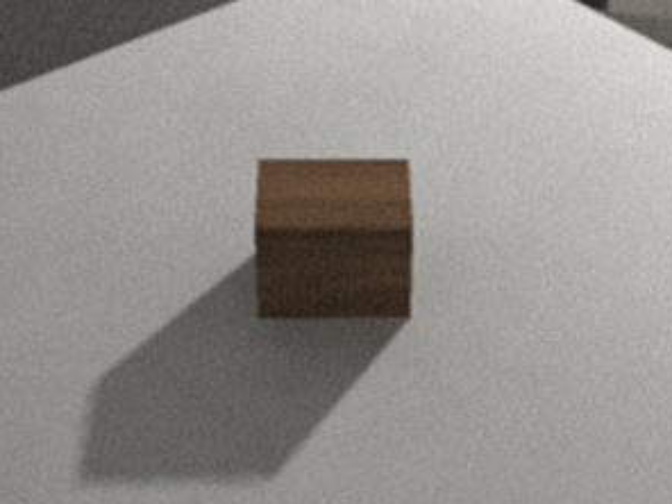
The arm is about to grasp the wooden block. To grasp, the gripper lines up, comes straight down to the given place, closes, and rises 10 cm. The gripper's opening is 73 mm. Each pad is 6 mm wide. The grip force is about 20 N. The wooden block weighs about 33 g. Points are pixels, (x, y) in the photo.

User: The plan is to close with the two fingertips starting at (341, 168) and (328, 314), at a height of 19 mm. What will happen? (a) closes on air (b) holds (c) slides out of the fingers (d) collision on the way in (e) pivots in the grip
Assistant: b
